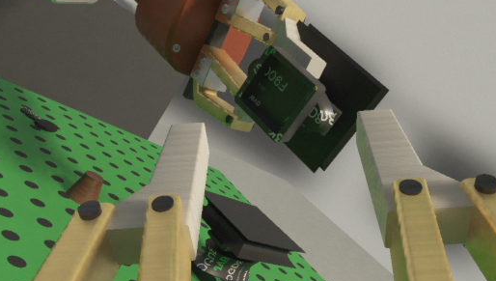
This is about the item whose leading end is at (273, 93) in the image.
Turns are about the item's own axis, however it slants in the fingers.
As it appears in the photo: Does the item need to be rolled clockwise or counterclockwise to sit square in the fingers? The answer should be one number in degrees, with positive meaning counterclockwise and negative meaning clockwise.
10

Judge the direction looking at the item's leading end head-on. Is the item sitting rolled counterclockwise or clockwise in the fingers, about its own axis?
Clockwise

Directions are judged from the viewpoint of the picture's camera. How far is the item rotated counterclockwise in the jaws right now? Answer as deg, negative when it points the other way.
-10
